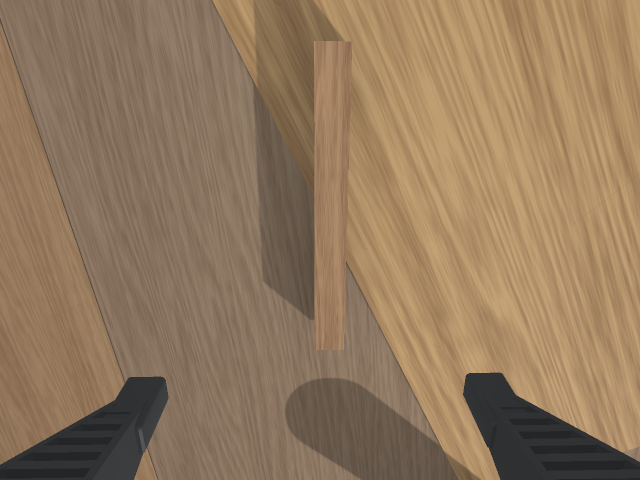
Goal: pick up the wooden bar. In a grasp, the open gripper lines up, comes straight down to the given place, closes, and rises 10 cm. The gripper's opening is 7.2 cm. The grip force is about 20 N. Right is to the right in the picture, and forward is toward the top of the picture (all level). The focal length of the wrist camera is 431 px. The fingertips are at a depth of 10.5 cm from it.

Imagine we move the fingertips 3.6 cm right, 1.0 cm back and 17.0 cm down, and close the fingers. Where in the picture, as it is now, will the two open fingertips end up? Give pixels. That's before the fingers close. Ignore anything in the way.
(314, 211) and (430, 211)

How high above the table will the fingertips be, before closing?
1.3 cm

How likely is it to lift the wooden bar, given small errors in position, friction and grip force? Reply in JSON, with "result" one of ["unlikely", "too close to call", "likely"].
{"result": "too close to call"}

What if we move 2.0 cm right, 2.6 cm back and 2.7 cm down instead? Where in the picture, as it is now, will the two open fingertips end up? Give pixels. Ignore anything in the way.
(265, 395) and (487, 392)

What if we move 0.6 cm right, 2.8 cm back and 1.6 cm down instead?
(218, 424) and (456, 421)

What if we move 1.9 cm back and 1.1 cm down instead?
(188, 416) and (443, 413)
